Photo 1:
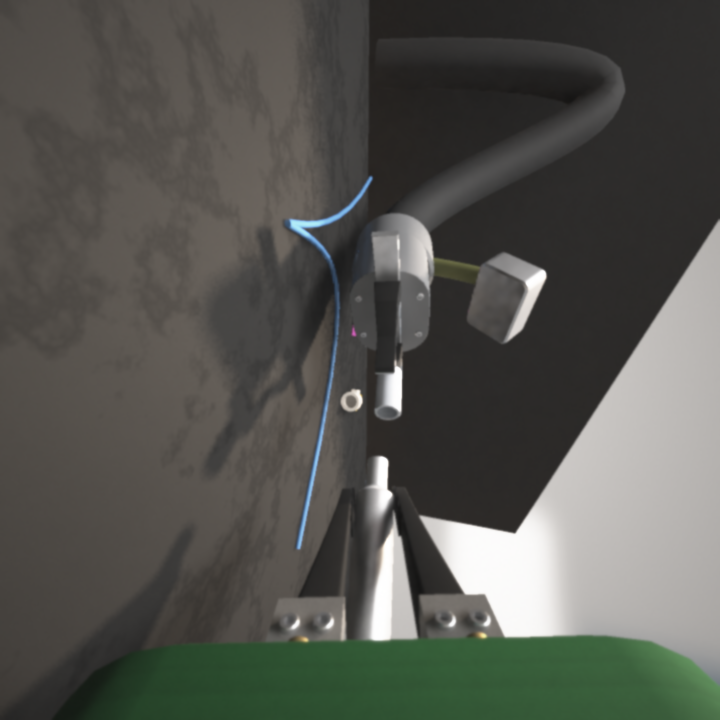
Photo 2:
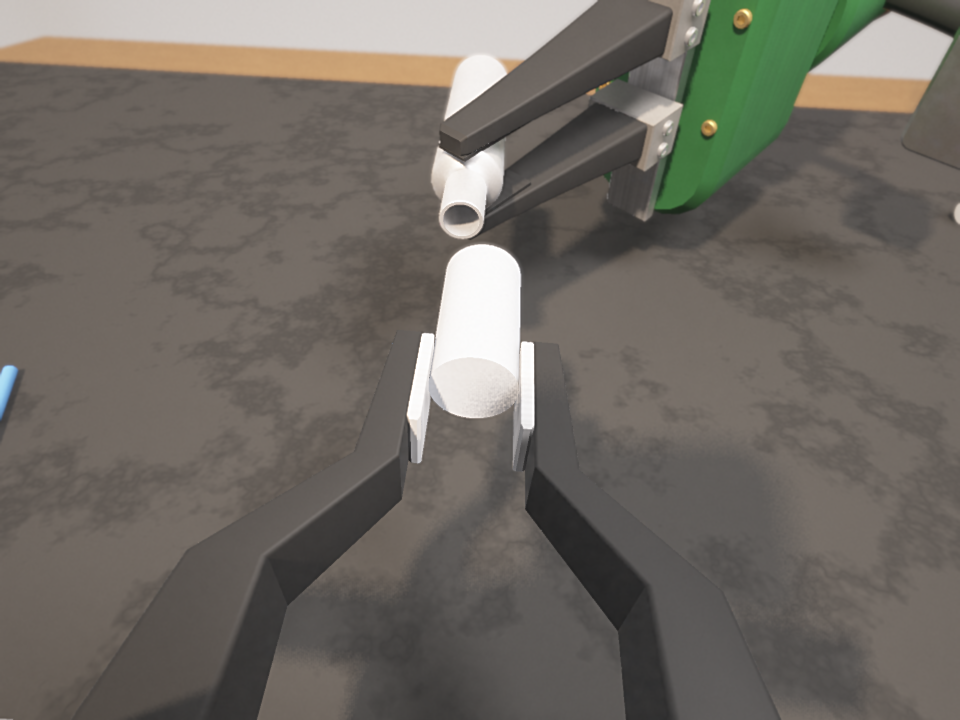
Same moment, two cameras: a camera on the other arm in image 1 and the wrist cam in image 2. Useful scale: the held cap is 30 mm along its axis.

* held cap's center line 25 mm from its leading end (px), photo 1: [389, 378]
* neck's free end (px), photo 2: [461, 220]

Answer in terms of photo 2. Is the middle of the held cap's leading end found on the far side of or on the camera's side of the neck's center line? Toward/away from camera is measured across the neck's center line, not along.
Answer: camera's side

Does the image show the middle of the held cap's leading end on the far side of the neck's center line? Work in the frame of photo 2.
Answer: no
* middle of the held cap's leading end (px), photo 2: [483, 275]
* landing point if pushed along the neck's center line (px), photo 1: [385, 455]
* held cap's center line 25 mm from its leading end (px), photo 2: [475, 367]
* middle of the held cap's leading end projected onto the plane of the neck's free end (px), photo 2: [489, 206]
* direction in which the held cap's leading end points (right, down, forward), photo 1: [-0.10, 0.72, -0.68]
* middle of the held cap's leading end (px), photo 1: [387, 412]
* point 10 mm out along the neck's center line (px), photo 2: [457, 245]
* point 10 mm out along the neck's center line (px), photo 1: [378, 443]
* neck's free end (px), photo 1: [377, 460]
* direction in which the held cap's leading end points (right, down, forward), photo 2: [0.05, -0.70, 0.71]

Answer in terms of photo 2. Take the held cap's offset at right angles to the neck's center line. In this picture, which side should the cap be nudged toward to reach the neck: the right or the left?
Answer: It should be nudged toward the left.

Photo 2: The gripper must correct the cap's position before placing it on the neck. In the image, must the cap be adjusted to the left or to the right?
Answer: To the left
